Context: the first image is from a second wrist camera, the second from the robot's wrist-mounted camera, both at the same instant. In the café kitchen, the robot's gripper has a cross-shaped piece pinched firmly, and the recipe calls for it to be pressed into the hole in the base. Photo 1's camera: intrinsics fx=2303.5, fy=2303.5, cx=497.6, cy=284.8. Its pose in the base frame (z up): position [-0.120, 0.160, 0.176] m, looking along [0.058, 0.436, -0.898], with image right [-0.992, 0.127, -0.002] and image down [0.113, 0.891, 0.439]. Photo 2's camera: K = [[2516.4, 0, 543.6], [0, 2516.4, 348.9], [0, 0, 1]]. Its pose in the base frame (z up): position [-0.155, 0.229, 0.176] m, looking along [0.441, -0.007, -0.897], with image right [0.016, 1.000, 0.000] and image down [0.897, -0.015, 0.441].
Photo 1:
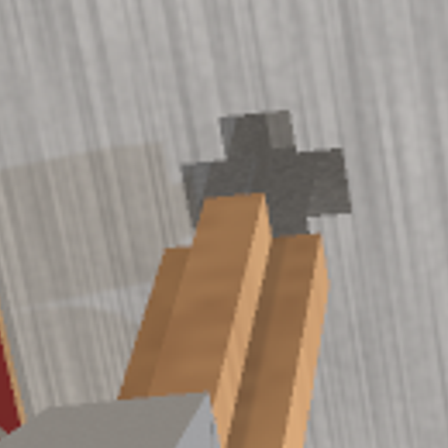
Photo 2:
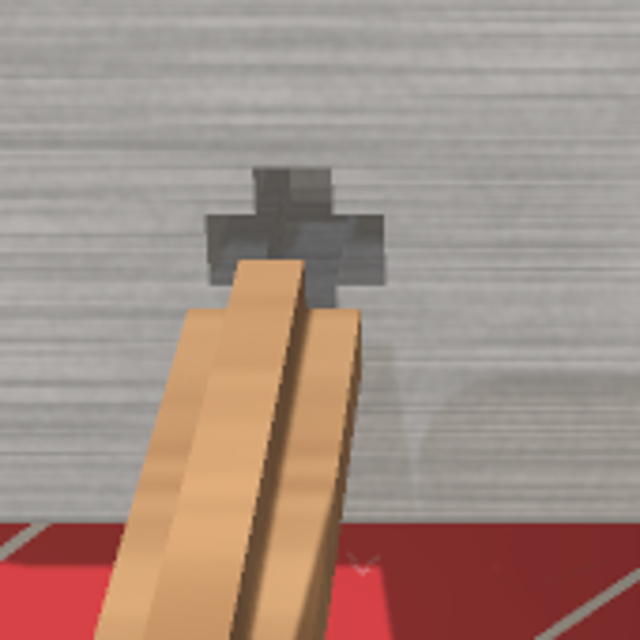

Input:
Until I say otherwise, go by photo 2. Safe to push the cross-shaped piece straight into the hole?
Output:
Yes. It's lined up and straight, so push it straight in.
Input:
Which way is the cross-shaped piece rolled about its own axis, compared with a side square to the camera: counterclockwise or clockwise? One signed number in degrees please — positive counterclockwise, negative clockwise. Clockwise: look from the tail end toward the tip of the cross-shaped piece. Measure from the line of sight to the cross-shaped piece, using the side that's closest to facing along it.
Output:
13
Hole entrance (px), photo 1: (266, 188)
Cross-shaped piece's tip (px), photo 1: (247, 264)
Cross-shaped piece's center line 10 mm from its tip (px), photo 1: (228, 347)
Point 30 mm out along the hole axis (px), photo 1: (210, 435)
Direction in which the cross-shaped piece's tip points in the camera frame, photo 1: [0.01, -0.44, 0.90]
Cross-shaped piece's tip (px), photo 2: (276, 335)
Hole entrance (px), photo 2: (295, 249)
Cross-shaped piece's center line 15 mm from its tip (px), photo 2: (246, 477)
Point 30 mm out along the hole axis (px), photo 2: (236, 521)
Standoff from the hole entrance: 10.8 mm
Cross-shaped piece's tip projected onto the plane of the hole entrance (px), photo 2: (294, 250)
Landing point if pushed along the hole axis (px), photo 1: (265, 187)
